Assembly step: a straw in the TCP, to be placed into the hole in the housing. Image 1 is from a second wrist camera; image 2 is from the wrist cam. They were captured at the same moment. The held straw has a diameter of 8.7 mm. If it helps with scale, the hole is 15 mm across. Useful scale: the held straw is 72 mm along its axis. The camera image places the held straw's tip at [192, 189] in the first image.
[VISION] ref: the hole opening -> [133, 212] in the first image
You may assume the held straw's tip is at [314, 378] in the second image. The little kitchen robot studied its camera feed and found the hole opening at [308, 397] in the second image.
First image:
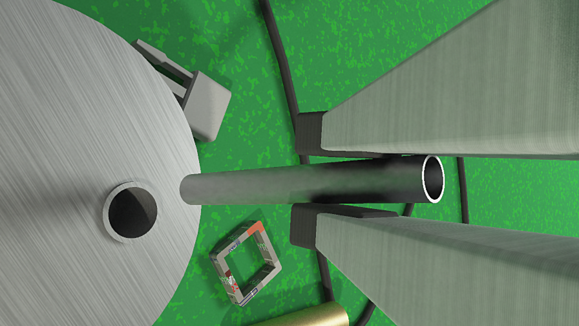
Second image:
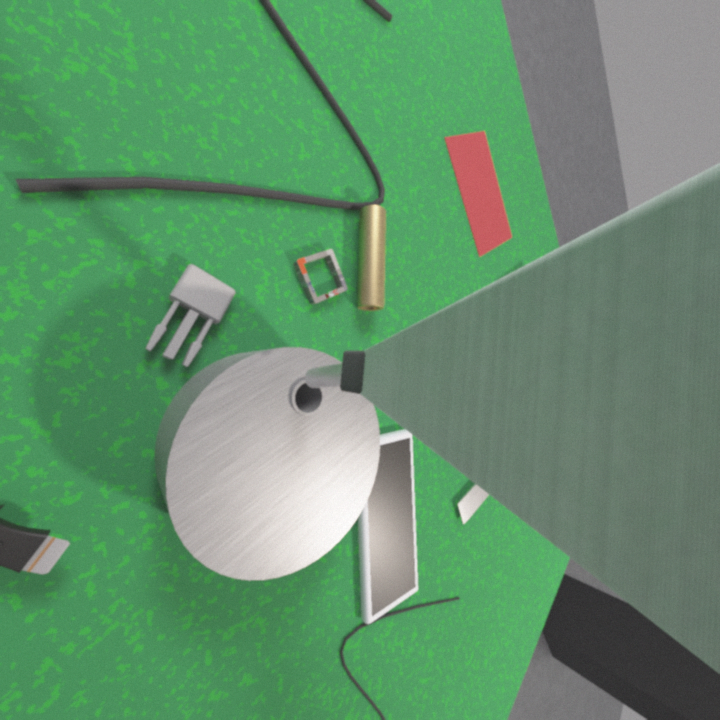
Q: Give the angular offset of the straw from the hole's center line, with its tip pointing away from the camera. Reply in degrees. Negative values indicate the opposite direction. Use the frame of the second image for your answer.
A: 3
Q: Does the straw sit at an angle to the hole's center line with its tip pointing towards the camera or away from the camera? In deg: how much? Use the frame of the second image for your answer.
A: 3° away
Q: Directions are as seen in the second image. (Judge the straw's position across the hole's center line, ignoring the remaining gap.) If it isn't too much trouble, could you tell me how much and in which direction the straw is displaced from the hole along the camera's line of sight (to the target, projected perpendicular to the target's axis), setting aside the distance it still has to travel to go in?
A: 7.6 mm toward the camera
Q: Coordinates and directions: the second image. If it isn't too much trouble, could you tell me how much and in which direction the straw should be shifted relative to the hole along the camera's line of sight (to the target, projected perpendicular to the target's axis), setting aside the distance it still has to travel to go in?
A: 7.6 mm away from the camera
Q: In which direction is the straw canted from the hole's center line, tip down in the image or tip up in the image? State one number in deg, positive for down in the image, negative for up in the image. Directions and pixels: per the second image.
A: 4
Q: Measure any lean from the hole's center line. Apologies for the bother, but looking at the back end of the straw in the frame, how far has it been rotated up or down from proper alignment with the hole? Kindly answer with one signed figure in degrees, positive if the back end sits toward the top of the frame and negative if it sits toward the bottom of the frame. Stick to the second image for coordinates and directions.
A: +4°
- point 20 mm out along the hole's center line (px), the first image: [167, 216]
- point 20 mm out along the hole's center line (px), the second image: [330, 400]
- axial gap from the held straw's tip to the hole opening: 16.5 mm
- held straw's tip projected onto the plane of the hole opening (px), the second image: [297, 377]
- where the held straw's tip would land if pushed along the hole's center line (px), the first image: [164, 188]
